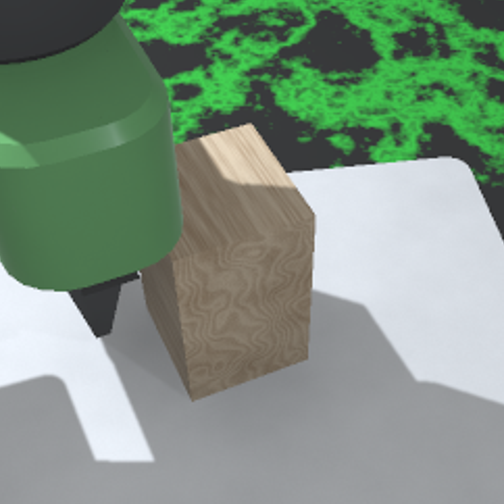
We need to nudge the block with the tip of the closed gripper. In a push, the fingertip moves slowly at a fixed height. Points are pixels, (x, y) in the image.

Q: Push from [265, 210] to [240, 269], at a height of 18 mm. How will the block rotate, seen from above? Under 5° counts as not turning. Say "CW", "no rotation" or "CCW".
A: no rotation
